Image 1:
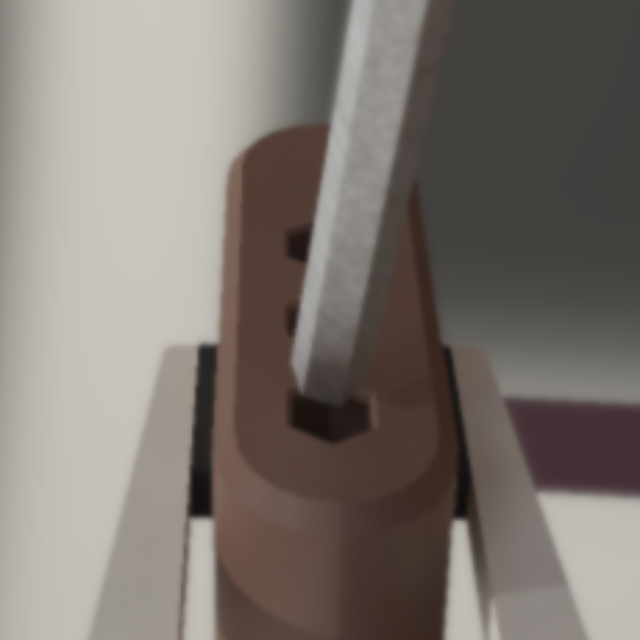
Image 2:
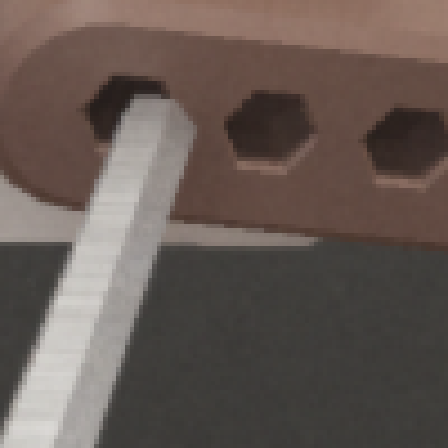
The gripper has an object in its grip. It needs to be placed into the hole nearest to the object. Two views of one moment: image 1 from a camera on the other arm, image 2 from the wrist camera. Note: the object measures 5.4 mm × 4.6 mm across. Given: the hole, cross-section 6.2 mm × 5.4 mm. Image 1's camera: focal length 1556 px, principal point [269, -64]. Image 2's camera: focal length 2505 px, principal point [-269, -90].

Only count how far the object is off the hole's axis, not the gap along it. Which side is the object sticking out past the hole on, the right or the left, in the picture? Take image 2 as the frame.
right
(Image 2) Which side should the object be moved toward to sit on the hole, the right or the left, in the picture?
left
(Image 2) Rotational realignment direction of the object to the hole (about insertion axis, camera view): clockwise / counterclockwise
clockwise
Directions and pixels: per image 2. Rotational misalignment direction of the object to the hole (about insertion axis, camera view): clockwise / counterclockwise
counterclockwise
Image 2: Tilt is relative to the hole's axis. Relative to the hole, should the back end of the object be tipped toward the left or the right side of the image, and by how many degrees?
Toward the right side, 18 degrees
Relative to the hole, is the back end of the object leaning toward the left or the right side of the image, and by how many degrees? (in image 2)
Toward the left side, 18 degrees
